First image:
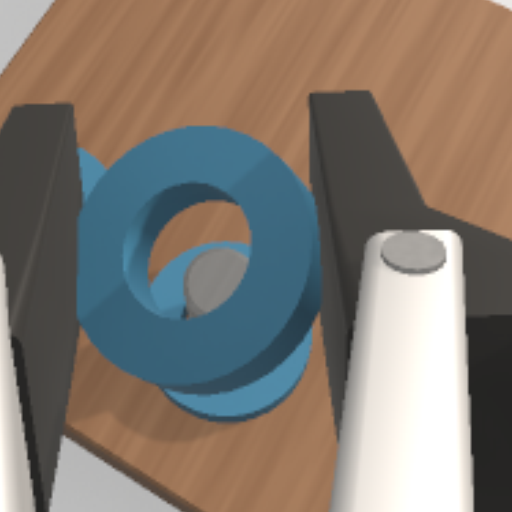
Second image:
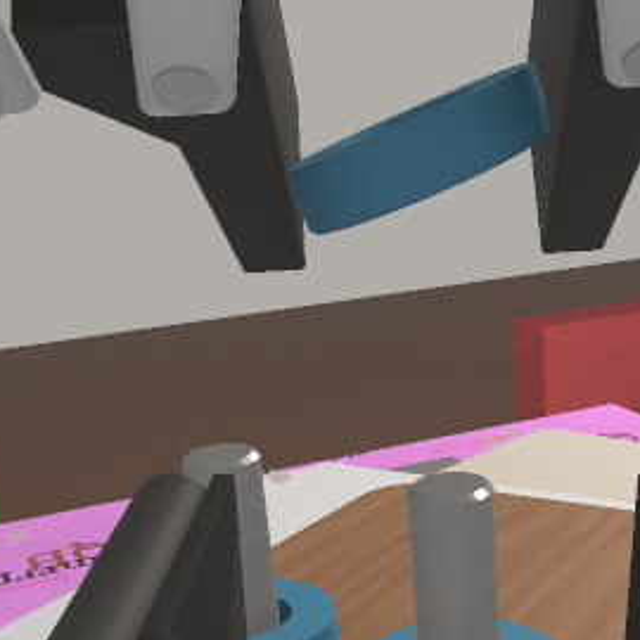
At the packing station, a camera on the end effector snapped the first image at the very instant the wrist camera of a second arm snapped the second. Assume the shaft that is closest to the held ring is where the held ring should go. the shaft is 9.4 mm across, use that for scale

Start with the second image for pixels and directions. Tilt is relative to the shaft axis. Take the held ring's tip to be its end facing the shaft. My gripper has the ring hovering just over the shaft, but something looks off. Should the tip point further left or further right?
Further left.
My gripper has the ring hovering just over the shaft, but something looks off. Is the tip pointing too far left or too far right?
Too far right.
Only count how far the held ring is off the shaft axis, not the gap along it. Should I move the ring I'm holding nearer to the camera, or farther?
I should move it farther.
